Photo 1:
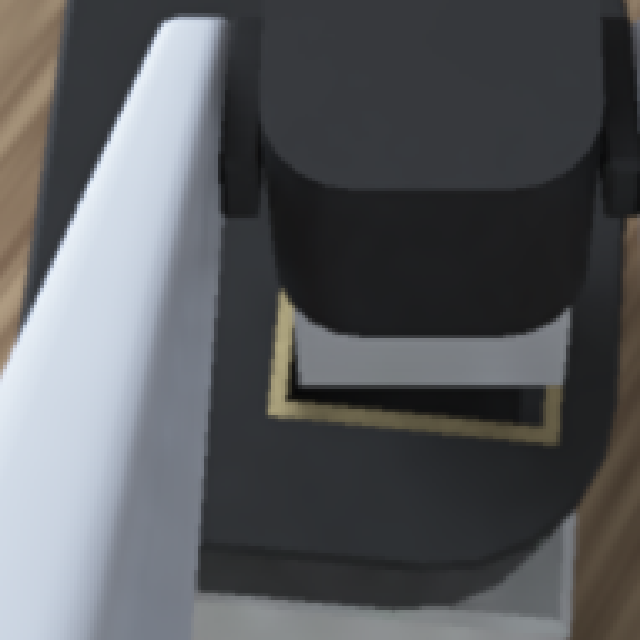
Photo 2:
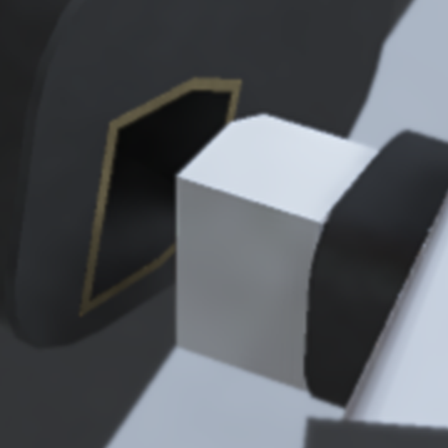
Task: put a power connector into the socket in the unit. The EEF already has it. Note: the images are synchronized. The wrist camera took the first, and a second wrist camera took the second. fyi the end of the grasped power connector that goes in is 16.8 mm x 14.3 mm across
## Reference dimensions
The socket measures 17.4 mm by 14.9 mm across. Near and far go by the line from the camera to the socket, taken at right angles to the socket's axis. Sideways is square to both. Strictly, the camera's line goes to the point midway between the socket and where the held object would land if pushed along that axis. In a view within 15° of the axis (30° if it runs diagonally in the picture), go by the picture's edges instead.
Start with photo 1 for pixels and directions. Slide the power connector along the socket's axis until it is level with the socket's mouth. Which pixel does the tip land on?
(421, 308)

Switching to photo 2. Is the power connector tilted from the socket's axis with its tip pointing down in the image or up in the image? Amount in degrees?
13 degrees down

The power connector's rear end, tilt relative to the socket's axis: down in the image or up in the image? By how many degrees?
13 degrees up

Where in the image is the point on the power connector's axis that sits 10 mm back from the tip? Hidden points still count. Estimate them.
(329, 252)

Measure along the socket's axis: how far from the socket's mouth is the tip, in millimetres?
5.9 mm

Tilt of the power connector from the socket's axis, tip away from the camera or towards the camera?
towards

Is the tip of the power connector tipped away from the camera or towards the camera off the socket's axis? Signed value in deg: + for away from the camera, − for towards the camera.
-3

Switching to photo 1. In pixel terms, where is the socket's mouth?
(423, 305)

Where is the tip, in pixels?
(431, 285)

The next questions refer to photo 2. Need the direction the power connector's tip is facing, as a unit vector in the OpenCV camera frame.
[-0.93, -0.28, 0.26]

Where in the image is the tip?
(218, 216)

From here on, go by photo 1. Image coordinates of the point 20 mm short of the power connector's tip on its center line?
(431, 137)

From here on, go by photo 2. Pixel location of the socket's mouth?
(163, 182)

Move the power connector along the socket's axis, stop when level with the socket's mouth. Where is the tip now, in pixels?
(162, 182)

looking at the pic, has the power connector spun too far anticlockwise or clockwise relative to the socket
anticlockwise

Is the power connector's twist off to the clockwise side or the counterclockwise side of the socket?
counterclockwise

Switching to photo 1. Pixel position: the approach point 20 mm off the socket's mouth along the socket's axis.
(460, 223)
